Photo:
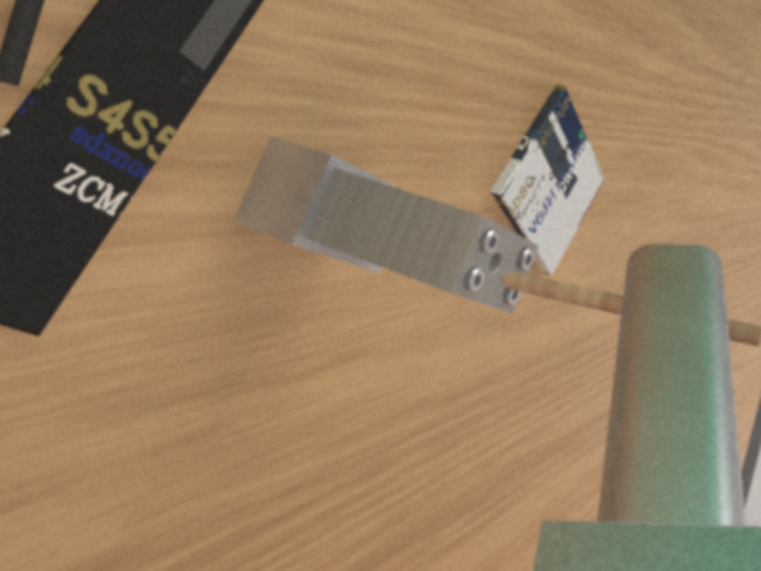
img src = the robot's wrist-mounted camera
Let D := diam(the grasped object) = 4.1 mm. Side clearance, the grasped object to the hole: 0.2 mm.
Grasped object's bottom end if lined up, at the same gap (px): (523, 272)

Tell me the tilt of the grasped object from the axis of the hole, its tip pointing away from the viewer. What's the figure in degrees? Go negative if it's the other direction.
-1
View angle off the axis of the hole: 59 deg
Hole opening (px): (495, 263)
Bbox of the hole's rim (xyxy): [490, 254, 501, 272]
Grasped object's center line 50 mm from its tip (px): (717, 326)
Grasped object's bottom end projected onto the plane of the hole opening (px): (473, 267)

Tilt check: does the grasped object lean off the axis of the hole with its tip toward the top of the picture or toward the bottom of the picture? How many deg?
Down, 6 deg

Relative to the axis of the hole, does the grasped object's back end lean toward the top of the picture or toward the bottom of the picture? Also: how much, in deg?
Up, 6 deg
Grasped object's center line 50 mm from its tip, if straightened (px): (708, 352)
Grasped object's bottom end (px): (502, 278)

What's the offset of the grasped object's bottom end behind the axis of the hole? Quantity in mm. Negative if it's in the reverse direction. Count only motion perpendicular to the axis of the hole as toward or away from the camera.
-8.5

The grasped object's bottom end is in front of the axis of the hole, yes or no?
Yes
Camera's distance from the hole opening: 19.2 cm

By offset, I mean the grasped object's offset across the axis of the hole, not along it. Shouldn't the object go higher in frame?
Yes
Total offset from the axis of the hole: 8.9 mm
